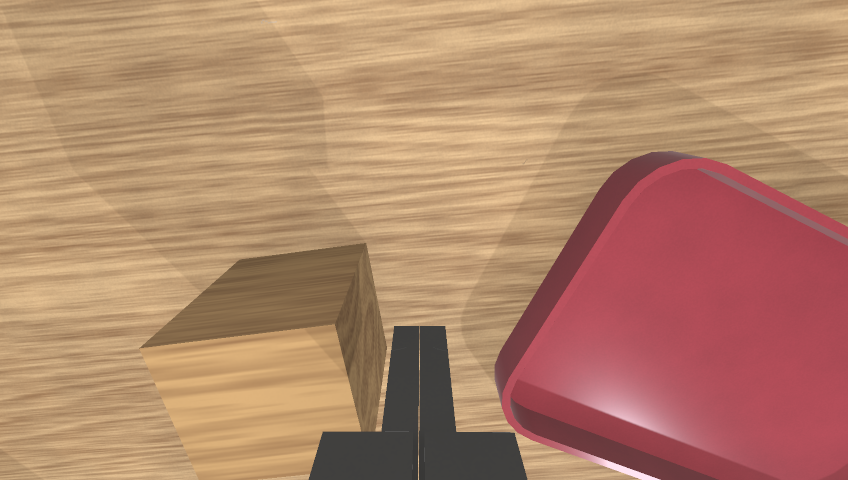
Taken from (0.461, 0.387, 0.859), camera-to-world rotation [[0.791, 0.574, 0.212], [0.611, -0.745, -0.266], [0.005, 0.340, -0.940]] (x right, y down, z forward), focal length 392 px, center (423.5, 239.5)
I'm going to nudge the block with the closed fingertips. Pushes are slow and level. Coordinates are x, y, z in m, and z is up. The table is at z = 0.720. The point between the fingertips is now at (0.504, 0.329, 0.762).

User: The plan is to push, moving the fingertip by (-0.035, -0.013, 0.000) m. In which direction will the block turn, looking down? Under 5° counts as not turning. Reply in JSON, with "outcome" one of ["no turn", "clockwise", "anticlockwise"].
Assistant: {"outcome": "anticlockwise"}

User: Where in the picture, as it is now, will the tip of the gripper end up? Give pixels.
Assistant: (293, 323)

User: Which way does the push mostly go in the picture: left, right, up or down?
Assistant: left

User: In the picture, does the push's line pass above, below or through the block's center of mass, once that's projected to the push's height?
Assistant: Above it

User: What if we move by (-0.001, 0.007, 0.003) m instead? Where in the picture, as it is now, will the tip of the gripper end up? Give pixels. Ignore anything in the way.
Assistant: (430, 344)

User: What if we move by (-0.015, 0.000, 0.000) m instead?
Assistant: (378, 331)
